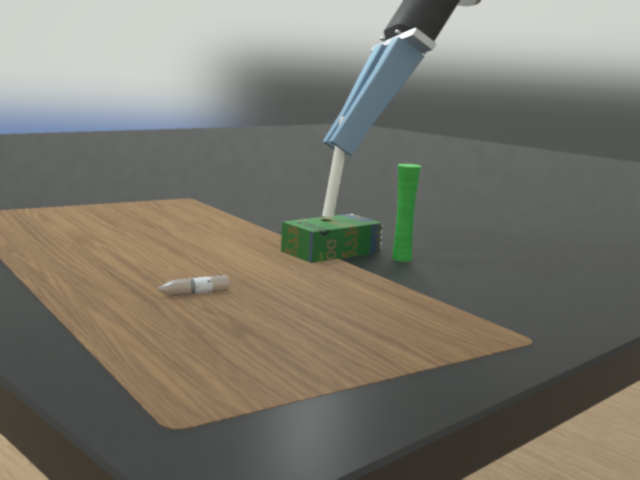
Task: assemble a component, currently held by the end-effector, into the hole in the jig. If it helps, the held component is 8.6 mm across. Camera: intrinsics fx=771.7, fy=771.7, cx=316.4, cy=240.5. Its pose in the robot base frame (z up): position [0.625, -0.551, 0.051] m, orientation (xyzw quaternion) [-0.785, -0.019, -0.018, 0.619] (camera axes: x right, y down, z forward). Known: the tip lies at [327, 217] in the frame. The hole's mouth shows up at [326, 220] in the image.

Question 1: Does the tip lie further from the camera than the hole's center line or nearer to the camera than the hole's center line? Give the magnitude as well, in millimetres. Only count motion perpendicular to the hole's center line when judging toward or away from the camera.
Can't tell exactly from this view: somewhere between 3.0 mm nearer and 13.0 mm further. I'd look again from closer, or from another side.
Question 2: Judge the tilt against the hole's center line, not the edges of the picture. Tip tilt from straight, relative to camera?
10° toward the camera.
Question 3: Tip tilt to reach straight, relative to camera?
10° away from the camera.
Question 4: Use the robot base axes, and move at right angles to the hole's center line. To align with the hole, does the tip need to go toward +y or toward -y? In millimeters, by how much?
Unclear from this view: somewhere between 12.0 mm -y and 4.0 mm +y. A closer look or another angle would help.
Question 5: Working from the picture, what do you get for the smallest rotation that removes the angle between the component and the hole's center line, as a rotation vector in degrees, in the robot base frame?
[10, -8, 0]
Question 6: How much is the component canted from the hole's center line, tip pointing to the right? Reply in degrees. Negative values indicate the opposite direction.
-7
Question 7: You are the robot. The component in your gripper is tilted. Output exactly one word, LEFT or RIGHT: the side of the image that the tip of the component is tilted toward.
LEFT
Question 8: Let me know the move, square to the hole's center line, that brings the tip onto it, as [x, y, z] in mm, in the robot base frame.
[-1.2, -0.2, 0.0]
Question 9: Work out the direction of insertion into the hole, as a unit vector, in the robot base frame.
[0.00, 0.00, -1.00]
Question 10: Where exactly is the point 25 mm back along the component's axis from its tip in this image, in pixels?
[333, 184]
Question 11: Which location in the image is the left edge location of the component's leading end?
[322, 215]
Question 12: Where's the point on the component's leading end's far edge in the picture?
[327, 216]
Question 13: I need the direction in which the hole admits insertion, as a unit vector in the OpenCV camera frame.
[-0.05, 0.97, 0.23]
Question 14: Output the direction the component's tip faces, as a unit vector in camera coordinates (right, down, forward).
[-0.18, 0.98, 0.06]
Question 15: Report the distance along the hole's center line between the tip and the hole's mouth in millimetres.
2.6 mm
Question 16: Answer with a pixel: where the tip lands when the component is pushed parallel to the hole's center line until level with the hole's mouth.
[327, 220]
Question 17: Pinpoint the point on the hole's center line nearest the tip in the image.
[326, 216]
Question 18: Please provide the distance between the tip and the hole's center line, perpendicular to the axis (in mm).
1.3
